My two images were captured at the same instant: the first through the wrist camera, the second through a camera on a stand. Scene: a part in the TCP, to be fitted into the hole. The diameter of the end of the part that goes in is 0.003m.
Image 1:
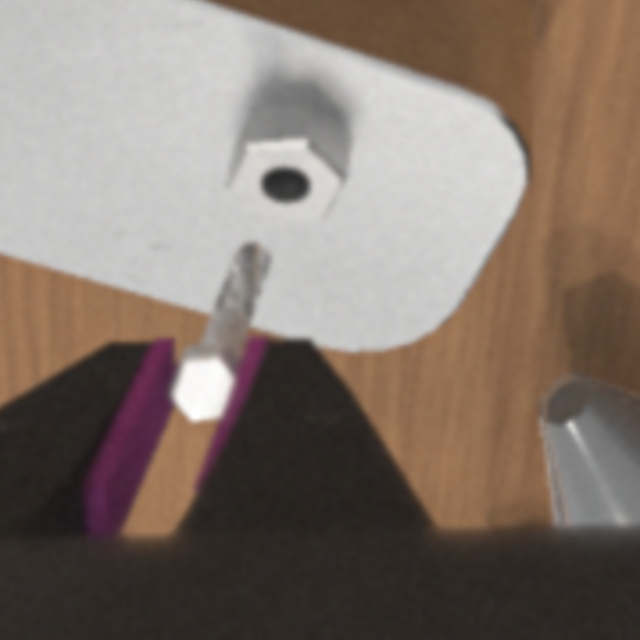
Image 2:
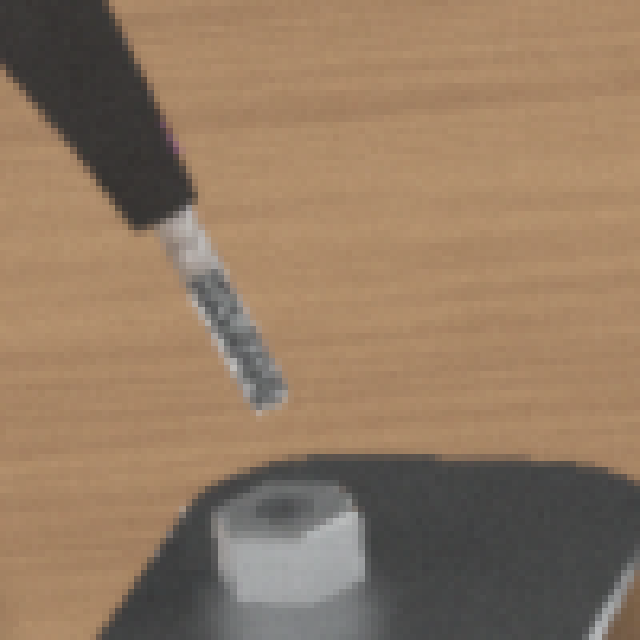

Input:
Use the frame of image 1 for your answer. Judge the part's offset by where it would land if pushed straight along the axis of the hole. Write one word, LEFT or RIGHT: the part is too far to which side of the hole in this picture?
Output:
LEFT

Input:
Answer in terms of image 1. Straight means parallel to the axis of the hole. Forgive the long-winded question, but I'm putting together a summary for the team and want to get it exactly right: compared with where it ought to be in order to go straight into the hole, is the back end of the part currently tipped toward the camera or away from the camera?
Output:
Toward

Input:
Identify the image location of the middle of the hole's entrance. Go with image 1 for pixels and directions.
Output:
[285, 185]

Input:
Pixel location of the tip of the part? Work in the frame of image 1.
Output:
[253, 258]

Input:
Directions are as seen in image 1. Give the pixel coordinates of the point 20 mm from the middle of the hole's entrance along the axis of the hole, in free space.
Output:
[252, 373]

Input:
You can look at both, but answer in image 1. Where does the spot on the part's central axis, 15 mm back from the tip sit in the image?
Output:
[220, 349]

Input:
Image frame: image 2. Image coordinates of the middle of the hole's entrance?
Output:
[285, 507]

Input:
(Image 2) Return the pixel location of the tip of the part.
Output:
[270, 399]

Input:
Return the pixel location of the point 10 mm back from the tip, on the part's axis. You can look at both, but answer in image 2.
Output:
[205, 279]

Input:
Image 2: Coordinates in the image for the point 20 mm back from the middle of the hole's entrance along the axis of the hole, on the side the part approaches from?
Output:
[259, 239]

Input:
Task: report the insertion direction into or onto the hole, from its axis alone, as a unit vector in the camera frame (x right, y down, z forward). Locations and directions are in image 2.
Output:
[0.03, 0.90, 0.43]

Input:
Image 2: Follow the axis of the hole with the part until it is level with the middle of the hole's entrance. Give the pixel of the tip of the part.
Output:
[282, 517]

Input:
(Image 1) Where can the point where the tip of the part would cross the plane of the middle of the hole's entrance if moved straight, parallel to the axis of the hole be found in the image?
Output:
[267, 181]
